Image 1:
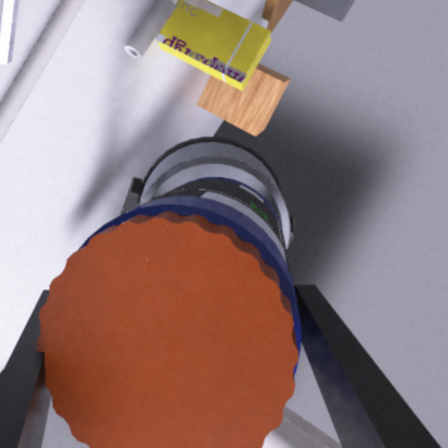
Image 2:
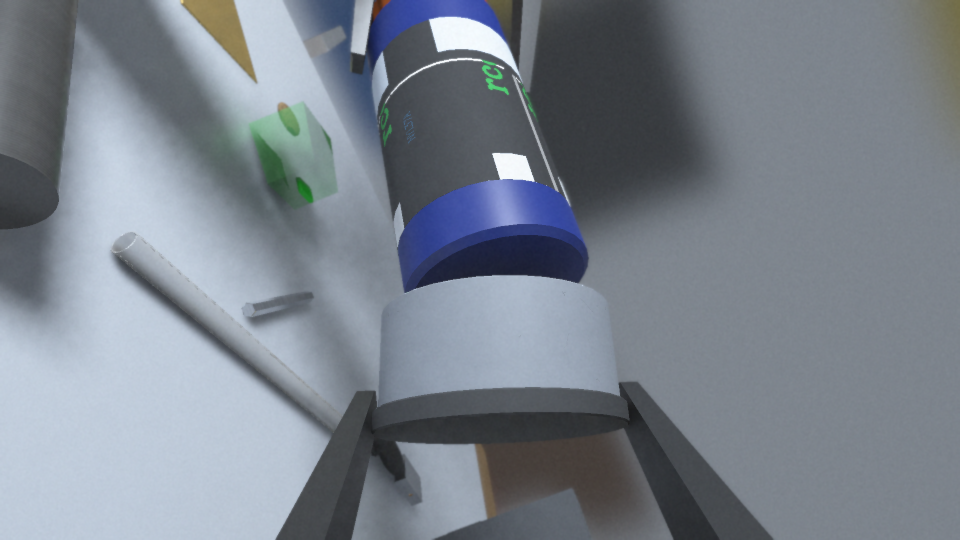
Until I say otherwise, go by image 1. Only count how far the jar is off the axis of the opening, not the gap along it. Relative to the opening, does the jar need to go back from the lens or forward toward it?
Forward toward the lens, 2.6 mm.
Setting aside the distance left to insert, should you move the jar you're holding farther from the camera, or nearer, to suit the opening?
Nearer
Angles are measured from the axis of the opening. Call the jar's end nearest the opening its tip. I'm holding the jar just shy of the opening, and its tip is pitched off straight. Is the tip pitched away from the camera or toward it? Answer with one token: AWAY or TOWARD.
AWAY
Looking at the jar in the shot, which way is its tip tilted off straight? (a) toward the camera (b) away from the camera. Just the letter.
b
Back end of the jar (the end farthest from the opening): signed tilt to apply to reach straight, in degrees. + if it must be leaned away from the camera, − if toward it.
13°
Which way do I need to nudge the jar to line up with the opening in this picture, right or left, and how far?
Left, 0.9 mm
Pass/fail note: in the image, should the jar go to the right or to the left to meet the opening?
To the left
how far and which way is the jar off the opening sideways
0.9 mm right
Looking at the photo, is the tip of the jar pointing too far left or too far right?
It's pointing too far right.
